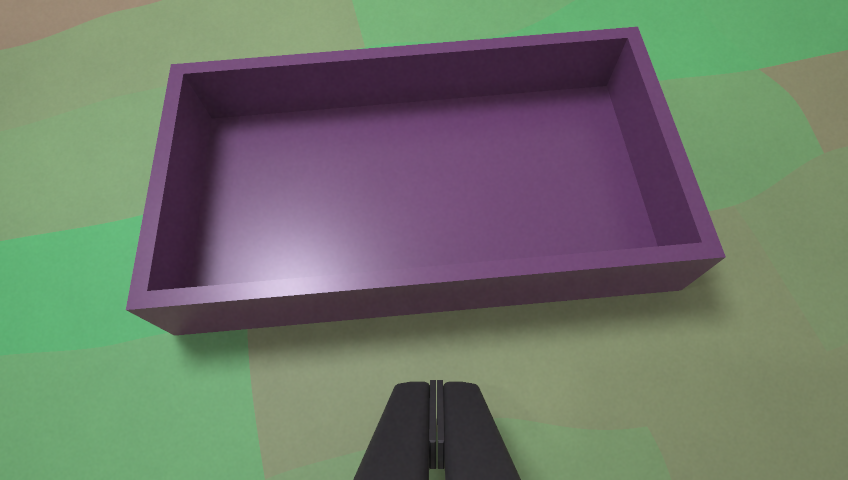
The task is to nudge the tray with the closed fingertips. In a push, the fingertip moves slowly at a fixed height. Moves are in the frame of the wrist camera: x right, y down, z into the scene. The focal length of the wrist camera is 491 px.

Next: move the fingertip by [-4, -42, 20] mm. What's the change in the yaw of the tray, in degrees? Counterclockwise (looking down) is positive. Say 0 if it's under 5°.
0

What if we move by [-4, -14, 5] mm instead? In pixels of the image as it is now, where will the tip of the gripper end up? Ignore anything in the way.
[419, 324]

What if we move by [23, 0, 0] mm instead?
[541, 391]
